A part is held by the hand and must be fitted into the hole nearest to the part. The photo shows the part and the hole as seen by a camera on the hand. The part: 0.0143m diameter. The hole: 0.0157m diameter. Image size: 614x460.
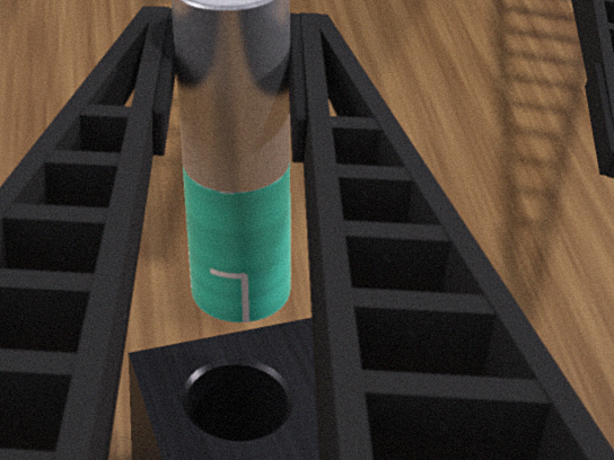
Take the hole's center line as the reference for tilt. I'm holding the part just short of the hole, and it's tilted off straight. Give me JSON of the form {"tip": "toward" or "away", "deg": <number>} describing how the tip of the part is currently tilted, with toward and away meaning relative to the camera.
{"tip": "away", "deg": 3}
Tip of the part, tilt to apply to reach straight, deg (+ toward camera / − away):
3°
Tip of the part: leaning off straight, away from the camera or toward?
Away
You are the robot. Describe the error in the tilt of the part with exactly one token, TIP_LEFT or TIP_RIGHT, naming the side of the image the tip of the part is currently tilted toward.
TIP_RIGHT
